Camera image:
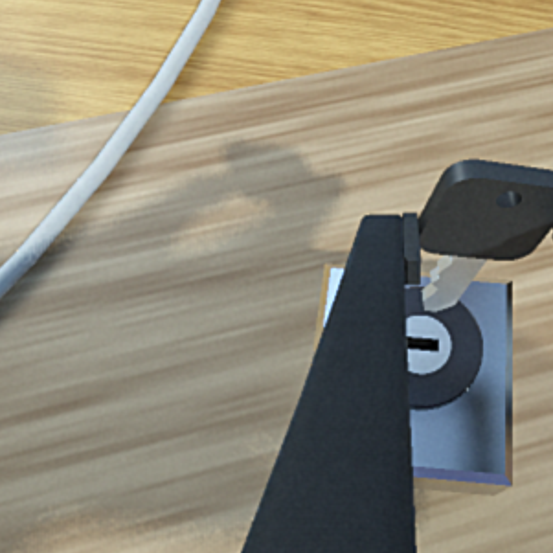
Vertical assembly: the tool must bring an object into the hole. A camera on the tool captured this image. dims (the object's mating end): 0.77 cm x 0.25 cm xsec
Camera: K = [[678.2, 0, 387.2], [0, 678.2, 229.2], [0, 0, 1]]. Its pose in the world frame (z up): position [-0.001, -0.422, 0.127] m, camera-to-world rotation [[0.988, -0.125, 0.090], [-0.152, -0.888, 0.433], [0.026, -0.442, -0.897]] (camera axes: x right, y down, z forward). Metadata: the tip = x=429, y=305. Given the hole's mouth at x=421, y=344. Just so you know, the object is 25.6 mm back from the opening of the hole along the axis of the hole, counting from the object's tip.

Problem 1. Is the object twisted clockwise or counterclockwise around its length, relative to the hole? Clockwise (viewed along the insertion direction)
Counterclockwise
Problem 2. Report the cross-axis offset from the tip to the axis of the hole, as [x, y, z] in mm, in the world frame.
[0.1, -0.2, 0.0]
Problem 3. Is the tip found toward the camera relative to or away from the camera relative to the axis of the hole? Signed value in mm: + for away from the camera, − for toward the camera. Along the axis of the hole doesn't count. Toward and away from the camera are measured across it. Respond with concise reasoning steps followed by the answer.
Tip at x=429, y=305, hole at x=421, y=344
Gap along the axis ≈ 25.6 mm
Pushed straight in, it lands at x=420, y=343
Its miss has a component of 0.5 px away from the camera
Scale that way ≈ 4.23 px/mm
Offset = 0.5 / 4.23 = 0.1 mm
So: 0.1
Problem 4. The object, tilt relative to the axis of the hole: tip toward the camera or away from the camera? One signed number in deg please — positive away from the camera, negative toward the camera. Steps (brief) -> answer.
Tip at x=429, y=305
30 mm back along its center line: x=489, y=215
If it were straight, that would be at x=445, y=238
The difference has a component of 36.5 px away from the camera
At about 5.63 px/mm, that's 36.5 / 5.63 = 6.5 mm
Its top leans asin(6.5 / 30) = 13° that way, so its tip points toward the camera
So: -13
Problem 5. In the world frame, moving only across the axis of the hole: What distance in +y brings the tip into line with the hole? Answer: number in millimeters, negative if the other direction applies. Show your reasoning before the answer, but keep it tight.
Move right ≈ 0.2 mm, along [0.92, -0.39, 0.00]
Move away from the camera ≈ -0.1 mm, along [0.39, 0.92, 0.00]
y: 0.2 × -0.39 + -0.1 × 0.92 = -0.2 mm
So: -0.2
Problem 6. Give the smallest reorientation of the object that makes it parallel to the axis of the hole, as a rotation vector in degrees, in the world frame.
[7, -16, 0]
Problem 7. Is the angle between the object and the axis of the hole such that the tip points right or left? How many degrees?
12 deg left
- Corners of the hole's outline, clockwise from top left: x=403, y=335, x=439, y=339, x=438, y=352, x=402, y=348
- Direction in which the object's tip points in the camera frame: [-0.27, 0.56, 0.78]
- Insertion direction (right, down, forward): [-0.03, 0.44, 0.90]
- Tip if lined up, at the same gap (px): x=430, y=305
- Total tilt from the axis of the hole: 17 deg
